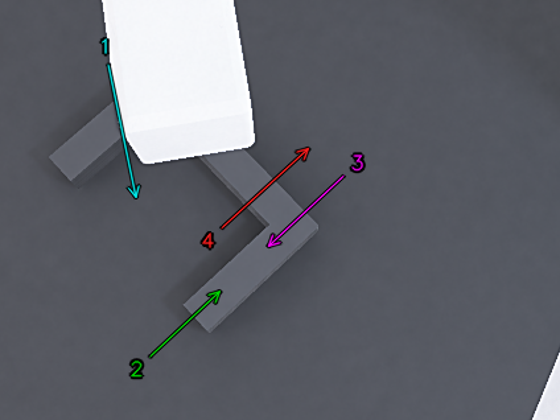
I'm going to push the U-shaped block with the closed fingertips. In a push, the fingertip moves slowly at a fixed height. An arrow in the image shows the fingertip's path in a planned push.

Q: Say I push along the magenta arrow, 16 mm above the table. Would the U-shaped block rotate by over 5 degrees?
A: Yes.
